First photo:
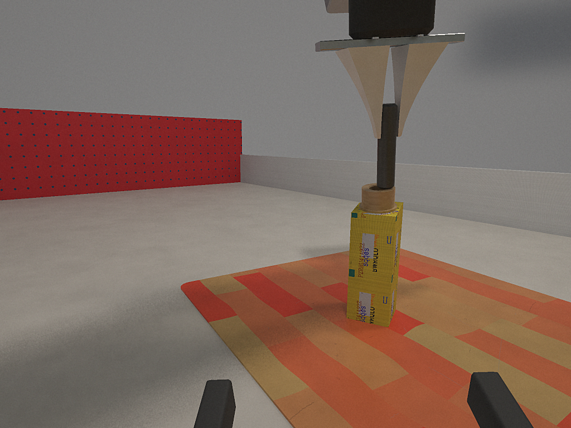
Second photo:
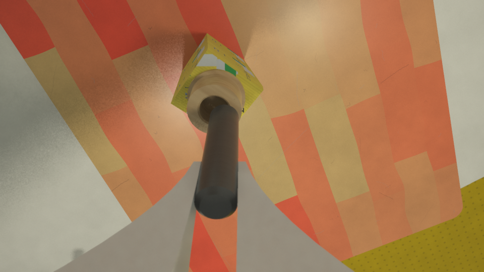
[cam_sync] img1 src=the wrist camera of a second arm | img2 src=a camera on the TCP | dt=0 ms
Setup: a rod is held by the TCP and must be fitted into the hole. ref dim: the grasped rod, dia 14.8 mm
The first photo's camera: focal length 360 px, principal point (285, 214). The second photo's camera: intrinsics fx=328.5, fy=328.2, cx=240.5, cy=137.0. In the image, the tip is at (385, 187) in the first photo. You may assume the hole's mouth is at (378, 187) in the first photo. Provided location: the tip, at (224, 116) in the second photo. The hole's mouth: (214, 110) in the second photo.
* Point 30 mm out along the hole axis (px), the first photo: (379, 152)
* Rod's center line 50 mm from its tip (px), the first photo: (387, 128)
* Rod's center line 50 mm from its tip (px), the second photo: (218, 173)
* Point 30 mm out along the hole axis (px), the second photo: (209, 140)
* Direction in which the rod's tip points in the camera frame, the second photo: [0.00, -0.50, 0.87]
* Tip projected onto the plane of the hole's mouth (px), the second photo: (224, 115)
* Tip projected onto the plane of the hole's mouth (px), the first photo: (385, 187)
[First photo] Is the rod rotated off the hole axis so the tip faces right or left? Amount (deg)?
0.0°
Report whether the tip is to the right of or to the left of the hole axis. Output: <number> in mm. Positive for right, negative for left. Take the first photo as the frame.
6.0
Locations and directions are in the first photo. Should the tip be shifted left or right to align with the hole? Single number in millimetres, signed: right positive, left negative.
-6.0
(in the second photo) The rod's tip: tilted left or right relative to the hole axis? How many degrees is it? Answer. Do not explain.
0.0°
